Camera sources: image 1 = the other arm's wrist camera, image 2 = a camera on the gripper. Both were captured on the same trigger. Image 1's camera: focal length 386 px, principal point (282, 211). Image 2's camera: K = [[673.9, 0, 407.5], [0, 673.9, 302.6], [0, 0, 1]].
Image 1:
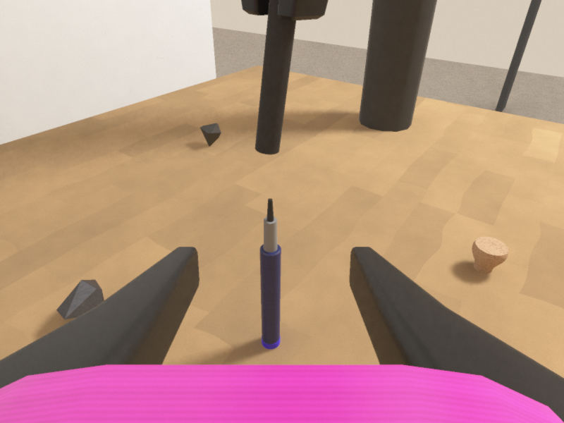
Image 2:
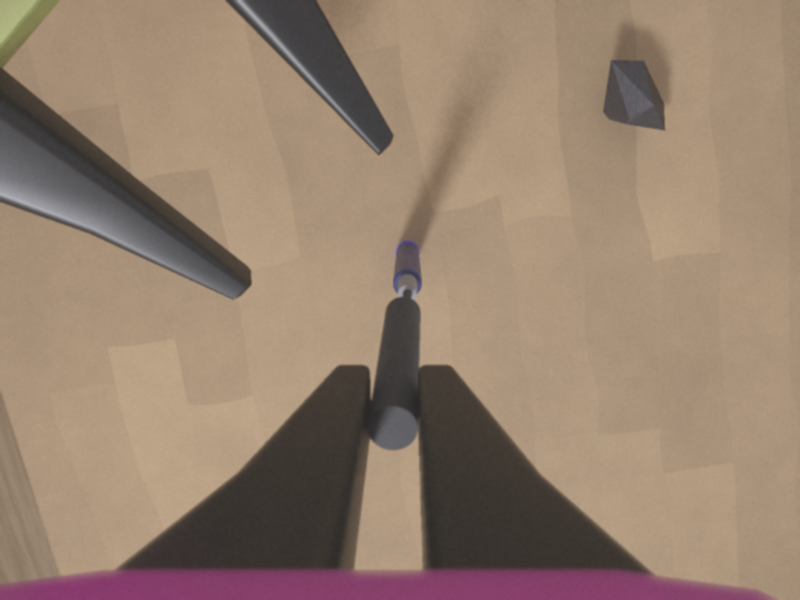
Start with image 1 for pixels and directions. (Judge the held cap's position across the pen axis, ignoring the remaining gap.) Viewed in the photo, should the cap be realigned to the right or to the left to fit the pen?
Right
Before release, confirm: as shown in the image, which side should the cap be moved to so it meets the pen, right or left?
Right
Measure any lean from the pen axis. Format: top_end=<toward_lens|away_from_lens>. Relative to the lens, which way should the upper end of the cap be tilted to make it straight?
top_end=toward_lens
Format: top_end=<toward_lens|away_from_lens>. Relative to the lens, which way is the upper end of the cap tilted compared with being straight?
top_end=away_from_lens
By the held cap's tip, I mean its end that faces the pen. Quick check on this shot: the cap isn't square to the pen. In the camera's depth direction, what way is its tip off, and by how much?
Toward the camera, 4°
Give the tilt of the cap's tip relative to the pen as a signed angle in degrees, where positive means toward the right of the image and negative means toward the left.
-7°
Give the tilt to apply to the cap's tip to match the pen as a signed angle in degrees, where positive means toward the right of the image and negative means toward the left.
+7°
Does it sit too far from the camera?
No.
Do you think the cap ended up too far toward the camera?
Yes
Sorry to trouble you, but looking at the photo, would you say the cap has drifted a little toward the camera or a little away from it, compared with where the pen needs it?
toward
